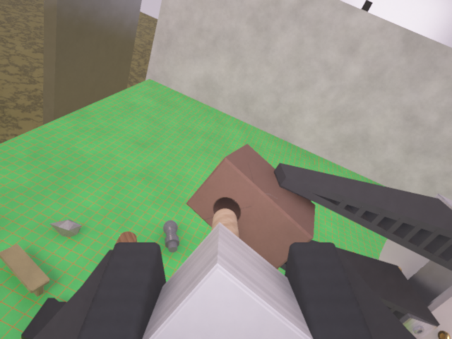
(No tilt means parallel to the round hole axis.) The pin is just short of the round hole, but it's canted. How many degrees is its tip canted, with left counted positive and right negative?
+17°
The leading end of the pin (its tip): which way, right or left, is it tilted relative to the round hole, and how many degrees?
Left, 17°
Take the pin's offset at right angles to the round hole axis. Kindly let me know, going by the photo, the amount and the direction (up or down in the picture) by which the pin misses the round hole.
Down, 1.6 mm
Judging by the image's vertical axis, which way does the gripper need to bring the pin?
Up
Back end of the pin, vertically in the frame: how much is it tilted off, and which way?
5°, up
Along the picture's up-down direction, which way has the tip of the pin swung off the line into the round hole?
Downward
